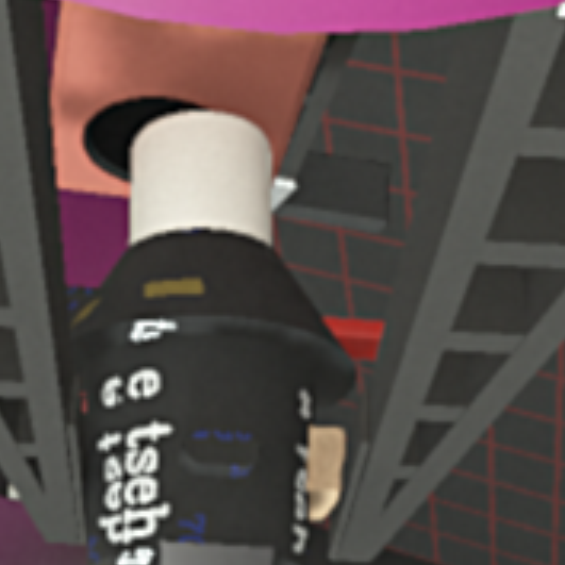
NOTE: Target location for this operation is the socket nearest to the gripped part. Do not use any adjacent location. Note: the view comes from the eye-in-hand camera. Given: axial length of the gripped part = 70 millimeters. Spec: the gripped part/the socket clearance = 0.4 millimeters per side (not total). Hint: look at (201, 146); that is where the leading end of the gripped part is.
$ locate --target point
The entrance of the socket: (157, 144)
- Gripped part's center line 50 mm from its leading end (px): (197, 527)
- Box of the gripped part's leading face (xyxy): [136, 111, 266, 178]
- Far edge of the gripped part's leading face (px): (198, 178)
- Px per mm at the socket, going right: 7.7
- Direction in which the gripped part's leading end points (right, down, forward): [0.03, -0.94, 0.35]
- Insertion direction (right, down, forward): [0.08, -0.89, 0.45]
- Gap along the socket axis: 3.7 mm
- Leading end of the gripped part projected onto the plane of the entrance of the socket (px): (202, 122)
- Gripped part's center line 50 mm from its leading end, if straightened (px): (179, 511)

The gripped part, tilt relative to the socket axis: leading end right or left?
Left

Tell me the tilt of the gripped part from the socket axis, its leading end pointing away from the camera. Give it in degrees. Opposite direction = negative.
-6

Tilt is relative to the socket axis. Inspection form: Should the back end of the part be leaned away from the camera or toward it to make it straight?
The back end should be leaned 6° toward the camera.

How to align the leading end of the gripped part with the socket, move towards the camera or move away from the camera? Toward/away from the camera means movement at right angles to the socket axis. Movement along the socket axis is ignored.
Away
